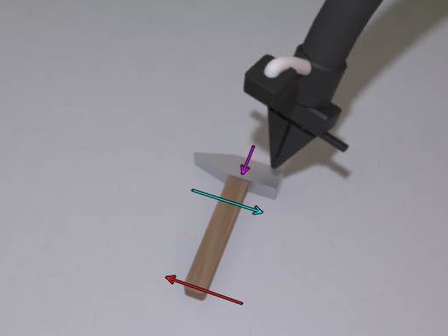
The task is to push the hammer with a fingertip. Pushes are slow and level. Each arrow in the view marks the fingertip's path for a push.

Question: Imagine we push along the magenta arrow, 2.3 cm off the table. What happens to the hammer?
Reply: It slides along with almost no turn.
